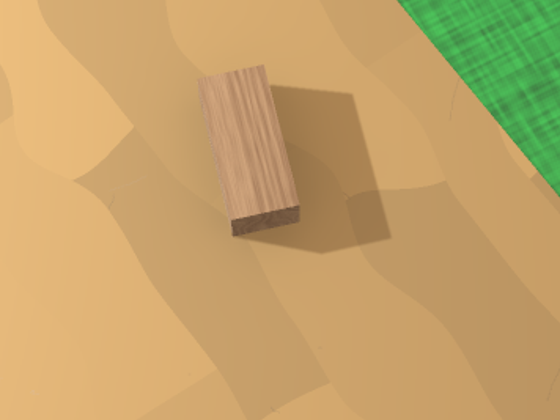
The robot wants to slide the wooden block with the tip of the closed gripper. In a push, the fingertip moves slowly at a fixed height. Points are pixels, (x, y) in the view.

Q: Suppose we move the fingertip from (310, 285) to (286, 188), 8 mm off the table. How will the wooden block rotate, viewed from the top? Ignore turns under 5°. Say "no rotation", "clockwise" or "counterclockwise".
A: counterclockwise

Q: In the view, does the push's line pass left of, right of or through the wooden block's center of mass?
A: Right of it

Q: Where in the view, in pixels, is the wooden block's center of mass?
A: (248, 150)

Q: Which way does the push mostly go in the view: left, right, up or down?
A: up
